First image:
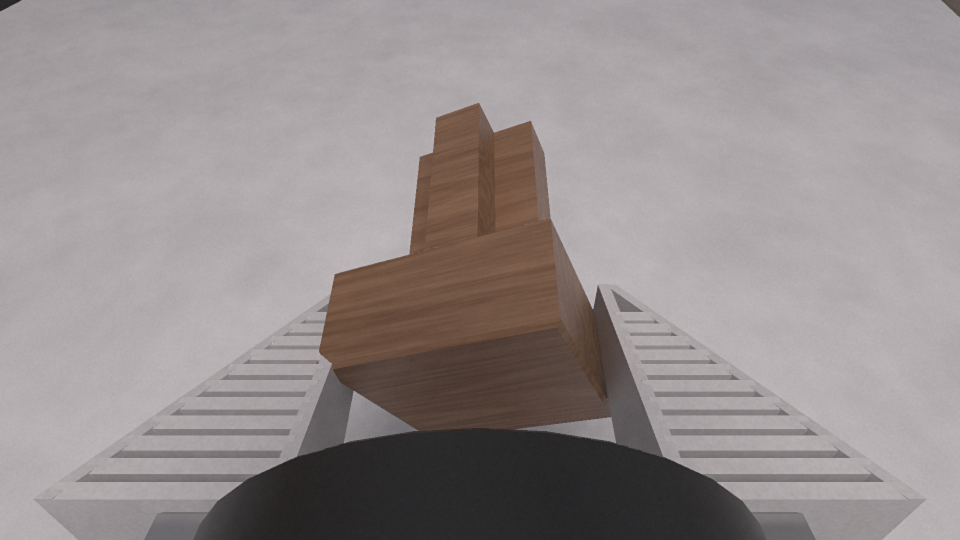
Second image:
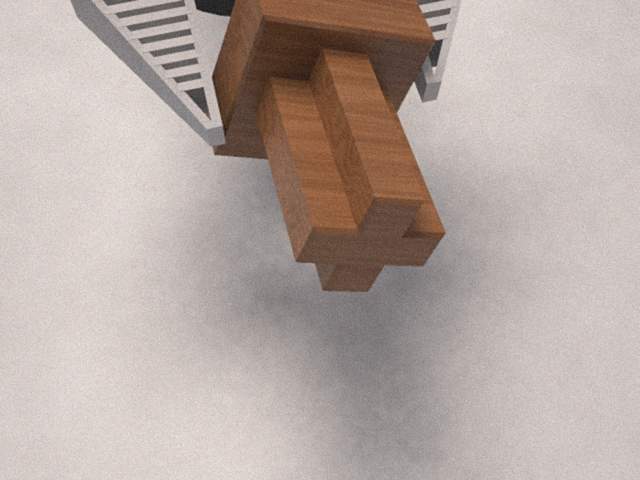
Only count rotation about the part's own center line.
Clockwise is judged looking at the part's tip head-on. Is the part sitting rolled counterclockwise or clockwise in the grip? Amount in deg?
23 degrees clockwise
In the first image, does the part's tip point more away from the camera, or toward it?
away
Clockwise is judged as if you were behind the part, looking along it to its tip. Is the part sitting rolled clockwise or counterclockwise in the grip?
counterclockwise
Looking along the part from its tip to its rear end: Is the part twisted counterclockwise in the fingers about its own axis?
no
